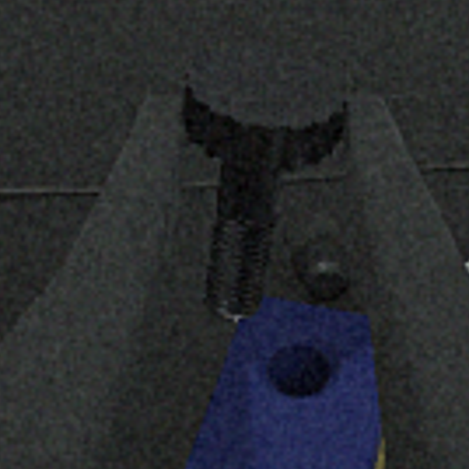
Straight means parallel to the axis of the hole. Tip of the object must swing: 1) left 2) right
2
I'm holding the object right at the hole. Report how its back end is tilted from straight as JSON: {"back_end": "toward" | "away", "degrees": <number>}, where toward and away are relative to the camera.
{"back_end": "away", "degrees": 10}
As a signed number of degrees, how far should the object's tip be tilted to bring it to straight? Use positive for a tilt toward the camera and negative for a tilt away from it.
-10°
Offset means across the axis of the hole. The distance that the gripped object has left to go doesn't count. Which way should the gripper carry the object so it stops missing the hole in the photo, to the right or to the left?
It should carry it to the right.
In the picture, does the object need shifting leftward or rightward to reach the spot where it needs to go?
It needs shifting rightward.
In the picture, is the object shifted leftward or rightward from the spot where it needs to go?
It's shifted leftward.
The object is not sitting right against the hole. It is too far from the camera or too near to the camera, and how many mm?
Too far from the camera, by 5 mm.
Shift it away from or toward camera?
Toward
